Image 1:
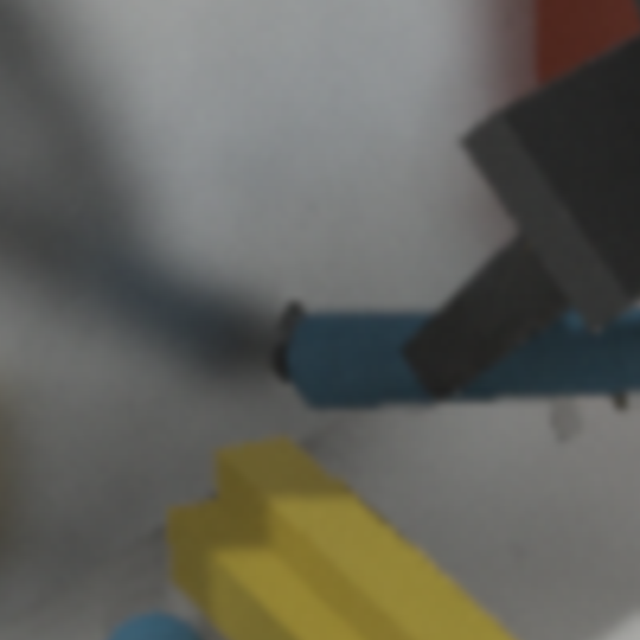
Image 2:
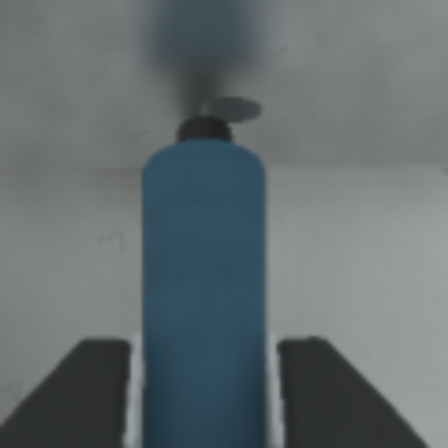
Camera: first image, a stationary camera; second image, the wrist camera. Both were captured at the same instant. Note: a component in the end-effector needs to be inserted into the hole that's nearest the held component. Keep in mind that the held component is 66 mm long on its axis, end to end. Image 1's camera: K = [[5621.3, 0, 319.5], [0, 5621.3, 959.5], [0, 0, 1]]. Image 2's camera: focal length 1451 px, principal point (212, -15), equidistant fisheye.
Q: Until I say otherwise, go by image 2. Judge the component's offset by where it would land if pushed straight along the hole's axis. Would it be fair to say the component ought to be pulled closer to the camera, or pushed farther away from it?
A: pulled

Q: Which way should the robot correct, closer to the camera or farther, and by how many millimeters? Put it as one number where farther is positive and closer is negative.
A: -3.3 mm

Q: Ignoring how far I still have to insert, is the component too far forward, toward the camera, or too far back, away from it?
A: It's too far back.

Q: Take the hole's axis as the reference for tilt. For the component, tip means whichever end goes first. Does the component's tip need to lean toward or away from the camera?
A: It needs to lean toward the camera.

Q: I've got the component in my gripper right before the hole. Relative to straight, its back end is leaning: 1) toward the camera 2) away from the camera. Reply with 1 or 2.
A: 1

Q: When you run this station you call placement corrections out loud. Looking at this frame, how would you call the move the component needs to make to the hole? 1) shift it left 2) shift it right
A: 2

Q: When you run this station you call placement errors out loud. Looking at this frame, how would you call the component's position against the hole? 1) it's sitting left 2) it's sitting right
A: 1
